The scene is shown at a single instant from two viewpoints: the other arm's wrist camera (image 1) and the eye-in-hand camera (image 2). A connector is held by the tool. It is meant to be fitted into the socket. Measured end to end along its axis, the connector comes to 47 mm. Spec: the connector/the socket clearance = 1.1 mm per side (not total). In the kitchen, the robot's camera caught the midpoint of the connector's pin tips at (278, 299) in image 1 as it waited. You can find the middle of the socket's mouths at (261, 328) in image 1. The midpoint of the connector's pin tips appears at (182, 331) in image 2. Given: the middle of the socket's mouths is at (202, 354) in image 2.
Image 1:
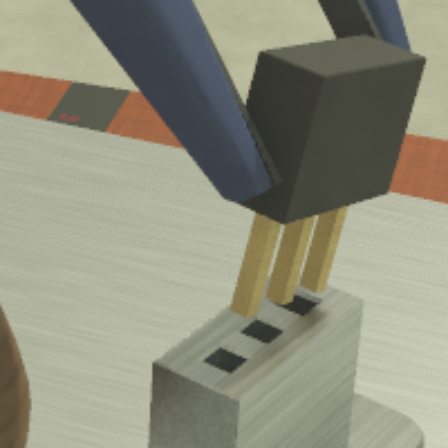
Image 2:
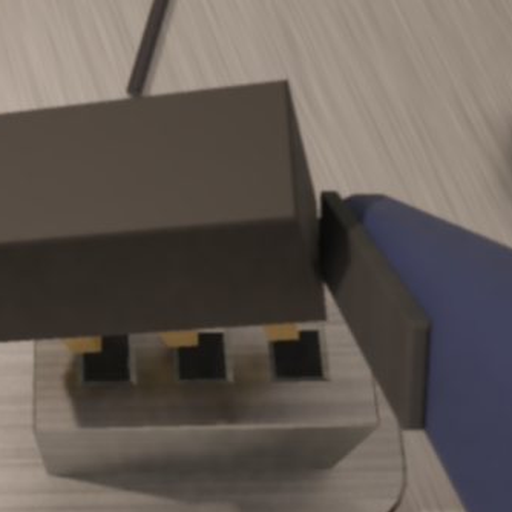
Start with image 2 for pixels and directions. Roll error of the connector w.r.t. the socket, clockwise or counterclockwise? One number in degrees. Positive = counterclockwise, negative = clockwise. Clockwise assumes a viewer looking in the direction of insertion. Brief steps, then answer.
Across its tip, its midline runs from (73, 338) to (297, 323)
Matched to the socket, that would run from (73, 341) to (297, 320)
So it's rolled about 2° clockwise
Final answer: -2
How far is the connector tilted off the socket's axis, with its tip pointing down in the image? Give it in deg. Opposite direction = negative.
+3
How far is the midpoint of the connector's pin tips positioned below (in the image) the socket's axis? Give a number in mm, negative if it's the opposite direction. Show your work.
Tip at (182, 331), socket at (202, 354)
Gap along the axis ≈ 5.6 mm
Pushed straight in, it lands at (180, 343)
Its miss has a component of 11.3 px up in the image
Scale that way ≈ 7.94 px/mm
Offset = 11.3 / 7.94 = 1.4 mm
Final answer: -1.4
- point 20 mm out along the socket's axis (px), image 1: (269, 233)
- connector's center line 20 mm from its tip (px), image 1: (306, 197)
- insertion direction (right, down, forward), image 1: [-0.02, 0.90, 0.43]
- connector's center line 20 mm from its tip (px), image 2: (146, 275)
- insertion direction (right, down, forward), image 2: [0.02, 0.43, 0.90]
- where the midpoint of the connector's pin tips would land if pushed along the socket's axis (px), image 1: (276, 325)
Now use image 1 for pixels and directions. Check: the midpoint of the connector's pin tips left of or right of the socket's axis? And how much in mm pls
2.6 mm right
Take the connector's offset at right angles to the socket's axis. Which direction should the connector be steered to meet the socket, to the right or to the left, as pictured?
It should be steered to the left.
